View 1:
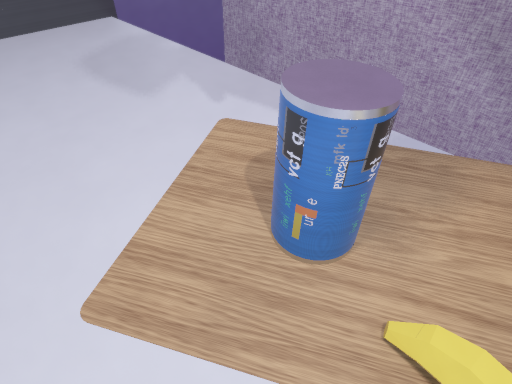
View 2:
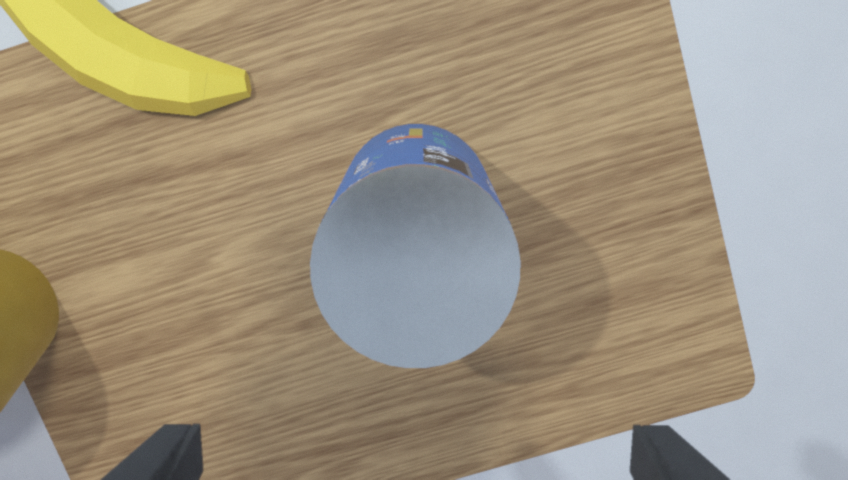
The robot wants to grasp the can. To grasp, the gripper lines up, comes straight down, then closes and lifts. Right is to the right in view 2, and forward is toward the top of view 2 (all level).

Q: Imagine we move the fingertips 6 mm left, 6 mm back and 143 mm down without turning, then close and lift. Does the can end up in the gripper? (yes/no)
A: yes
